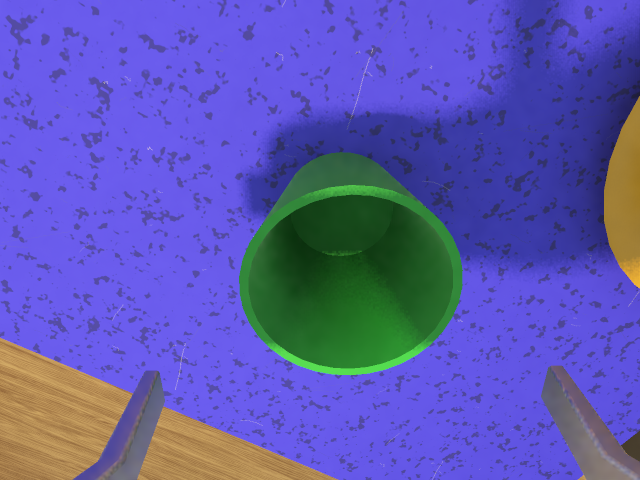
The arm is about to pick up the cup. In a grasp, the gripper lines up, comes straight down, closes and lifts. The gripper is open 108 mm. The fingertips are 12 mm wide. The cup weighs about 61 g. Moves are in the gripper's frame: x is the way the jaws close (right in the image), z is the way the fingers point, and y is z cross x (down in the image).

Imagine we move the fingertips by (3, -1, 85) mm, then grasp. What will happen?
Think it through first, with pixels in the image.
Open fingertips: (222, 244) and (473, 241)
Their height above the table: 42 mm
Way in: clear.
The fingers overlap it by 34 mm from their tips.
Width at the pads: 79 mm
Once gripped, the pads press on it about 10° from head-on.
Weight: about 61 g
Center of mass: (344, 239), 2 mm horizontally from the middle of where it's gripped
The pads can hold that.
Answer: It's held firmly, and lifts cleanly.
